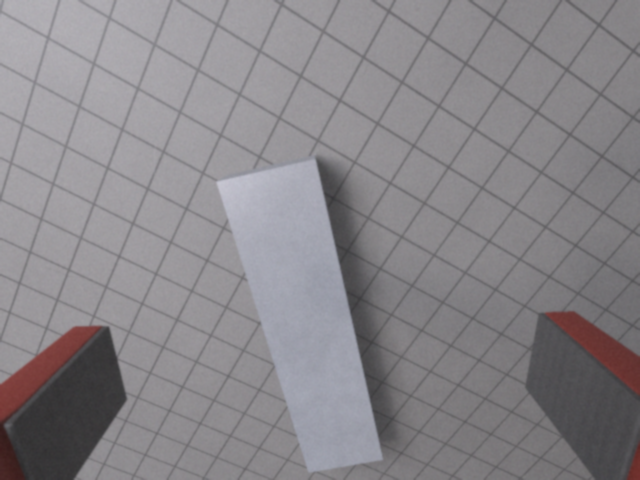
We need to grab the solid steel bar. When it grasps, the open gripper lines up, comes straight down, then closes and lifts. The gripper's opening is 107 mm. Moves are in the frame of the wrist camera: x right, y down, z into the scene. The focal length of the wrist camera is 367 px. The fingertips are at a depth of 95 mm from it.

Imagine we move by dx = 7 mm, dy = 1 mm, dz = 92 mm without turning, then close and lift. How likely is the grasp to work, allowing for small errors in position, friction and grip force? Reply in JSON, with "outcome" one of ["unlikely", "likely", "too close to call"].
{"outcome": "likely"}
